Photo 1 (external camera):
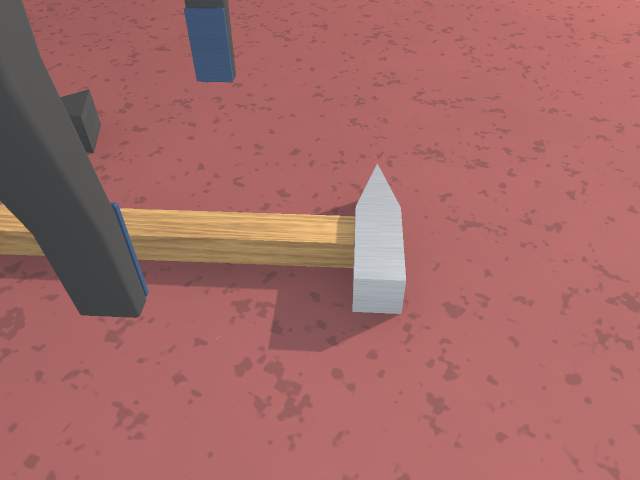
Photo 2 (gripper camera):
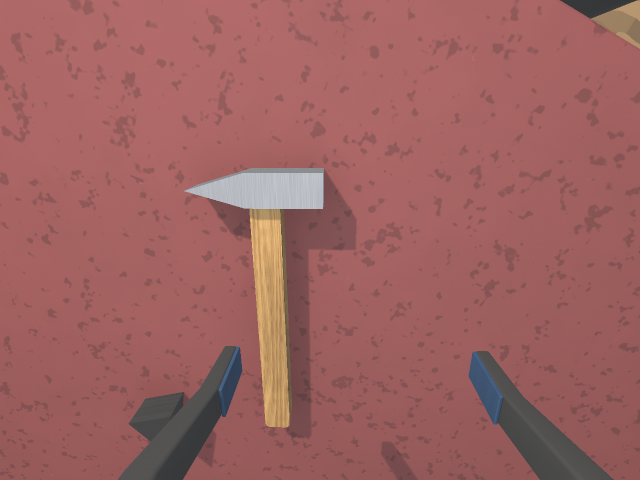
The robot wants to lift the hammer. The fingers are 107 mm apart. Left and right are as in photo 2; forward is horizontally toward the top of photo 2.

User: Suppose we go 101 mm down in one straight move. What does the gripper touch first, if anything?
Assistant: The hammer
